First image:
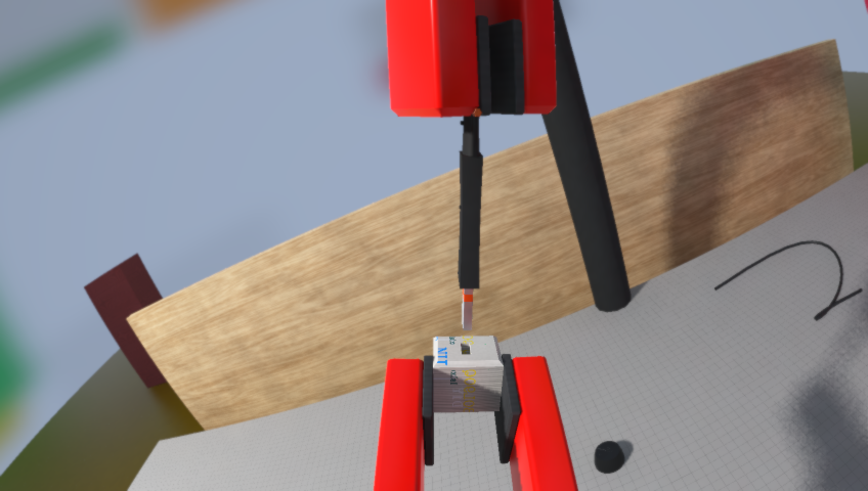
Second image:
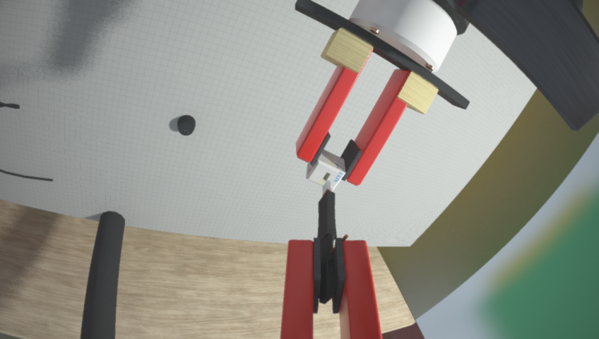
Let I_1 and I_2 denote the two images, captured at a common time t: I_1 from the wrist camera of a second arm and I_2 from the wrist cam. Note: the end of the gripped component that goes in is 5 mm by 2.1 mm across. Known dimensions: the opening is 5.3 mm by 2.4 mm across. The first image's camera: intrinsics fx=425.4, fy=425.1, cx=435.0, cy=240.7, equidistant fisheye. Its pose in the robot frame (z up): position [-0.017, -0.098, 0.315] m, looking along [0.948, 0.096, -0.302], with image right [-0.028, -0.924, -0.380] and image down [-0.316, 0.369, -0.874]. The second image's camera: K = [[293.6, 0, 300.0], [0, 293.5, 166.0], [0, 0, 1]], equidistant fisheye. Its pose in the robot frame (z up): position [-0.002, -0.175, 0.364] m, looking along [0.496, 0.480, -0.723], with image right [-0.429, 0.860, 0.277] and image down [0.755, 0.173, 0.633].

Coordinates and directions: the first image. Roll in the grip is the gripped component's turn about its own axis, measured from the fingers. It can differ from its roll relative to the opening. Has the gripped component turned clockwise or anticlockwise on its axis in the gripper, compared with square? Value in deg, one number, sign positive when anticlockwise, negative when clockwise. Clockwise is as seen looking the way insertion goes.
-27

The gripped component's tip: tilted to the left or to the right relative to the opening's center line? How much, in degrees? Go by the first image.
0°
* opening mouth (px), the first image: (465, 348)
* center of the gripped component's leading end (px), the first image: (466, 325)
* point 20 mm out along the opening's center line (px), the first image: (467, 277)
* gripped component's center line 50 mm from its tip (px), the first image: (471, 117)
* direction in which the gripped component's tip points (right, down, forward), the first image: [0.00, 0.95, 0.31]
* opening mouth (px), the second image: (326, 176)
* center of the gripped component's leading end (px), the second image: (326, 183)
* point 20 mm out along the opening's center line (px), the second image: (326, 199)
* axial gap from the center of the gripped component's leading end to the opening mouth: 6.9 mm
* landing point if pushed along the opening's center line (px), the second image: (326, 176)
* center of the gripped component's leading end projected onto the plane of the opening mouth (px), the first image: (465, 348)
